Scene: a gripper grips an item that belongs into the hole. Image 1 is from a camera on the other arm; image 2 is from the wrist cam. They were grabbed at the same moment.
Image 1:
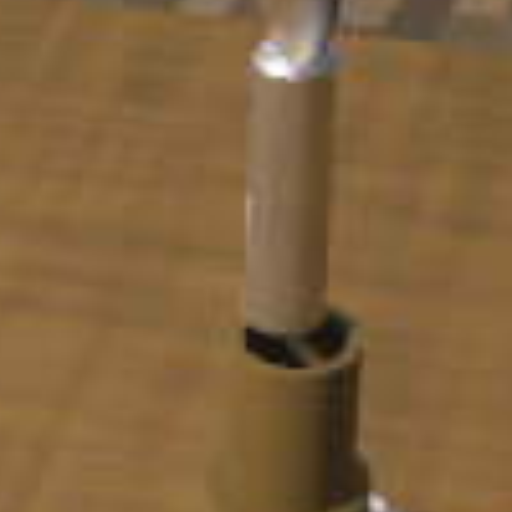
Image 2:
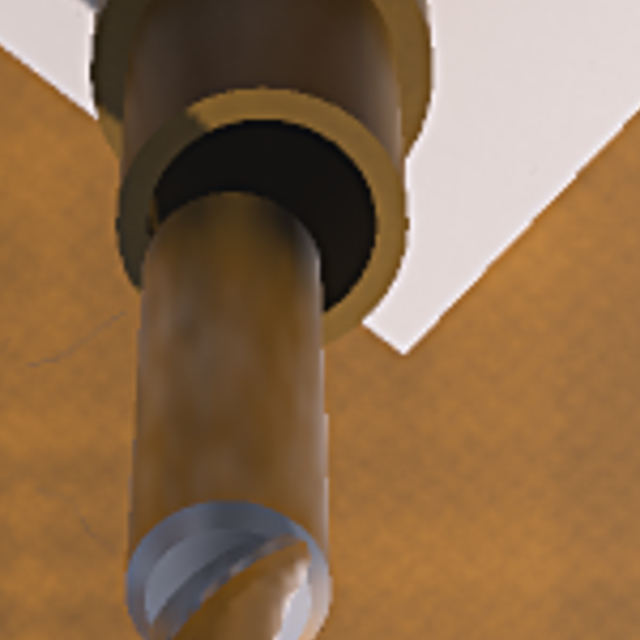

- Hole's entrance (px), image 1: (295, 337)
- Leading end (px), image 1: (283, 319)
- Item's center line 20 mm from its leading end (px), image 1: (290, 158)
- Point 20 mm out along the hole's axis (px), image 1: (302, 177)
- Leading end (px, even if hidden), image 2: (232, 266)
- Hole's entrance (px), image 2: (262, 226)
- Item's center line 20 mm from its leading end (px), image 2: (229, 457)
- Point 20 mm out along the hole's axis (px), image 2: (263, 413)
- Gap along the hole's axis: 1.1 mm
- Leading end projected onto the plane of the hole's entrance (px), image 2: (232, 257)
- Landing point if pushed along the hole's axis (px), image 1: (283, 327)
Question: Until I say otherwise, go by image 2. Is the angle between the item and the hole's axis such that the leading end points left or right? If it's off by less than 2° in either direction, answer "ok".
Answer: ok
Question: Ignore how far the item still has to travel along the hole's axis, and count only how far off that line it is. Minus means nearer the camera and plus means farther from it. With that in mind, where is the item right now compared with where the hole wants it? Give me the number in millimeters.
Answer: +1.7 mm
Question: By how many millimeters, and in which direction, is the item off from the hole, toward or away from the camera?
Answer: 1.7 mm away from the camera
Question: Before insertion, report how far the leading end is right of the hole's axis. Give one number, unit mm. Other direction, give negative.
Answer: -1.5
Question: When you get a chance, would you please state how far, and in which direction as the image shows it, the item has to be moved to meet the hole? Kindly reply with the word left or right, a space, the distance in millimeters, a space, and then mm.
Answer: right 1.5 mm
